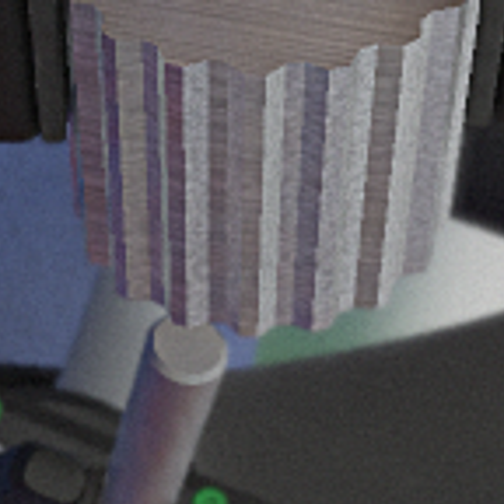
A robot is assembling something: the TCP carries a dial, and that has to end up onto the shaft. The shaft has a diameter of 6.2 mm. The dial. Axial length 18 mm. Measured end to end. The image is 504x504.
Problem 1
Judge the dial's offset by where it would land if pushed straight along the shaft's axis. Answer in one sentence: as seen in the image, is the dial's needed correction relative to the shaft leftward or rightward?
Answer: Its needed correction is leftward.
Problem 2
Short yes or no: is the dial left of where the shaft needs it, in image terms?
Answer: No
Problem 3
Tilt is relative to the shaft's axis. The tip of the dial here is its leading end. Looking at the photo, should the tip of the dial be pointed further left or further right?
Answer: It should be pointed further left.
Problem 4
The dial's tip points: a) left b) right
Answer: b
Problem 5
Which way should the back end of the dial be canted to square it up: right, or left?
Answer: It should be canted right.
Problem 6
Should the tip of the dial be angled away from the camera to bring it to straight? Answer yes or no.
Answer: yes
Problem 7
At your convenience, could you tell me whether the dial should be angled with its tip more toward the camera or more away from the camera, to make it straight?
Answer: Away
